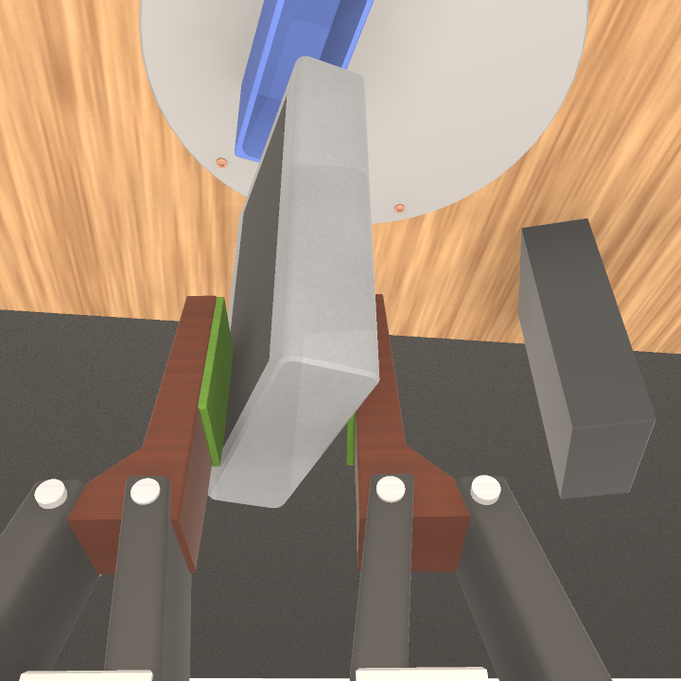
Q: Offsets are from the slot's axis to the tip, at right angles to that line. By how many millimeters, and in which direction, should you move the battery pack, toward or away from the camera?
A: 7.3 mm toward the camera
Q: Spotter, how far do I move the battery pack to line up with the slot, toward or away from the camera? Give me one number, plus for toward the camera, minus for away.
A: +7.3 mm
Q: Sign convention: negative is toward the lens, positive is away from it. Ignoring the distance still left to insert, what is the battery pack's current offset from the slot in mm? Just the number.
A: 7.3
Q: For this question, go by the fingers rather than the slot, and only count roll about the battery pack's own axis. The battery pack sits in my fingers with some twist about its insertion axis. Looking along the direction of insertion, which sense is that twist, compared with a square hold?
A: Clockwise
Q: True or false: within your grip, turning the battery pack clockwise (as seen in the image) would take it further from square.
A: True
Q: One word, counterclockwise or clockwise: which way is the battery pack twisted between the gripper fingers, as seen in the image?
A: clockwise
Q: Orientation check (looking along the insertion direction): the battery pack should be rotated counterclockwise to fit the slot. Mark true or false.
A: True
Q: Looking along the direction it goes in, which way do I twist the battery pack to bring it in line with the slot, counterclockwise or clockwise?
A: Twist it 1.6° counterclockwise.
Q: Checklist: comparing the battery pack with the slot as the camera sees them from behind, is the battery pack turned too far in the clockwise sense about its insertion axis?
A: Yes
